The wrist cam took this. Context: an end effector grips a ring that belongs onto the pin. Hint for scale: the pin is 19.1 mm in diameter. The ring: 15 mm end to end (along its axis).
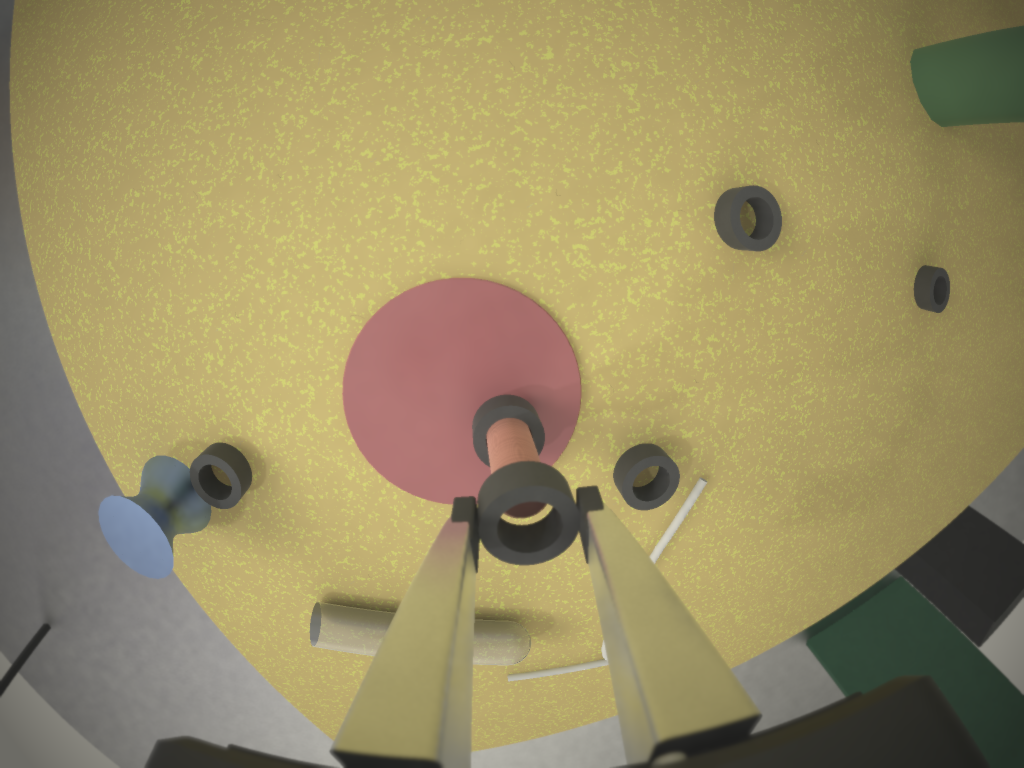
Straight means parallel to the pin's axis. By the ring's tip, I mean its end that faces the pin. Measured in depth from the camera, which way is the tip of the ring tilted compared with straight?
Toward the camera

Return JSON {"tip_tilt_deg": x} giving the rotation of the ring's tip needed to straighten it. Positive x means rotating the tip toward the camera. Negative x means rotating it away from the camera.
{"tip_tilt_deg": -2.5}
